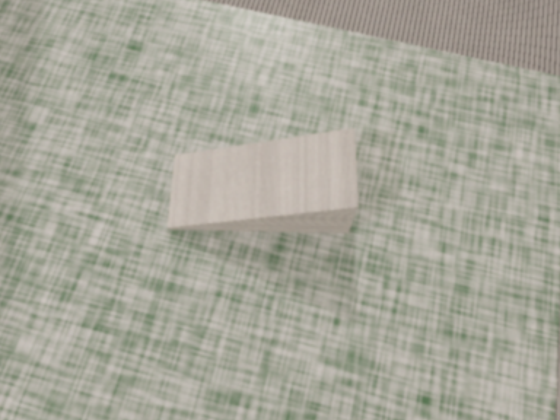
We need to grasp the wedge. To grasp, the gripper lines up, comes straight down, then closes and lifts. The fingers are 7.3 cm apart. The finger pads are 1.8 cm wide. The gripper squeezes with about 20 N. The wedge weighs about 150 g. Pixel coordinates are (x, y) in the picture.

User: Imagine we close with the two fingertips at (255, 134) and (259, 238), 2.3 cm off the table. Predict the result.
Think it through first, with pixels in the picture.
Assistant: Way in: clear.
The fingers overlap it by 0.6 cm from their tips.
Width at the pads: 5.3 cm
Once gripped, the pads press on it head-on.
Weight: about 150 g
Center of mass: (285, 185), 1.8 cm horizontally from the middle of where it's gripped
The pads can hold that.
Answer: It's held firmly, and lifts cleanly.
